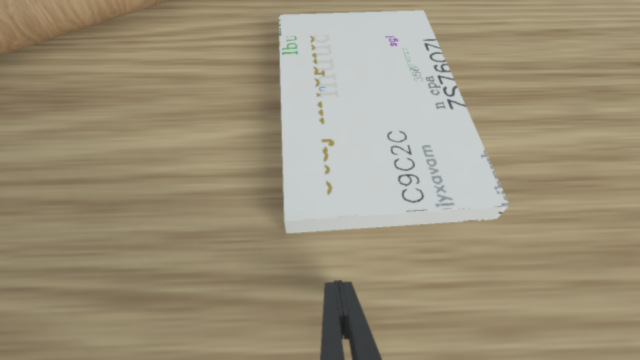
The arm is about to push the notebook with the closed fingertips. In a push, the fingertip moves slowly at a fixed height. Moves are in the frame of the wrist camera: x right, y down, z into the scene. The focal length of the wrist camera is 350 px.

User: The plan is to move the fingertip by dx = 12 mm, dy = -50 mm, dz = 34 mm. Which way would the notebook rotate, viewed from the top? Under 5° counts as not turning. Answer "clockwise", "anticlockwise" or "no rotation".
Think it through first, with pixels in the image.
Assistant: The push goes from [337, 290] to [359, 159].
In the image, it goes mostly up.
The center of mass is at [368, 99].
The push's line passes through the center of mass.
Pushing up, through the center of mass, slides it with almost no turn.
Answer: no rotation
